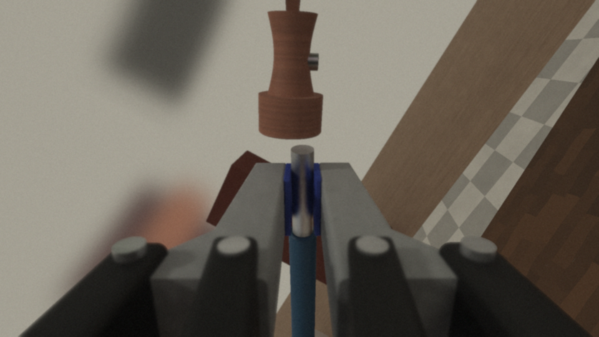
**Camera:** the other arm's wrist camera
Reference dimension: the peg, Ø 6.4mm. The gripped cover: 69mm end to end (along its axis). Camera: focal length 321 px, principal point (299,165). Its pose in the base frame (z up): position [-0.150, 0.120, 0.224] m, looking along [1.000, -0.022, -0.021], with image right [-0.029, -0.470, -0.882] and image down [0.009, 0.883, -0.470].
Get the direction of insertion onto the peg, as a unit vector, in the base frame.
[0.47, 0.77, -0.44]
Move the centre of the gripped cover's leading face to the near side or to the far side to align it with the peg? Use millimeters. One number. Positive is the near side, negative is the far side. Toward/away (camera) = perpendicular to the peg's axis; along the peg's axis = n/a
1.1
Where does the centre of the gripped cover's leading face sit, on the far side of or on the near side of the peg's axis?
Far side
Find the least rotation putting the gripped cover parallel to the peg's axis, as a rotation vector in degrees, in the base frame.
[-2, -2, -7]
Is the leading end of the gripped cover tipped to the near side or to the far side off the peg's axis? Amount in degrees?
Near side, 7 degrees
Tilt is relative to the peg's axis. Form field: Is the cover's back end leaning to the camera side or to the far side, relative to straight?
The back end leans 7° to the far side.
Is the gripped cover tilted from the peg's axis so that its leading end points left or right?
Left
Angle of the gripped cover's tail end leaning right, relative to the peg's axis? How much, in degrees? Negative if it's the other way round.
2
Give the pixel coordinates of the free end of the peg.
(302,149)
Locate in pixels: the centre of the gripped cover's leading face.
(290,131)
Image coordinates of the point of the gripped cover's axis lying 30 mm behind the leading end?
(292,8)
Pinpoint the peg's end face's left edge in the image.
(290,149)
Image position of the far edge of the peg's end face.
(302,144)
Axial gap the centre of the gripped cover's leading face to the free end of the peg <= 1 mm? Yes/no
No
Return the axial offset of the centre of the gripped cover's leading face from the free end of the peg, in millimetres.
4.8 mm
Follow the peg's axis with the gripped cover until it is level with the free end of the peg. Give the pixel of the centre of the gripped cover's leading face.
(290,147)
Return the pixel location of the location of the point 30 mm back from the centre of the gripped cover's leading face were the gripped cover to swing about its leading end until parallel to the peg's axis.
(287,7)
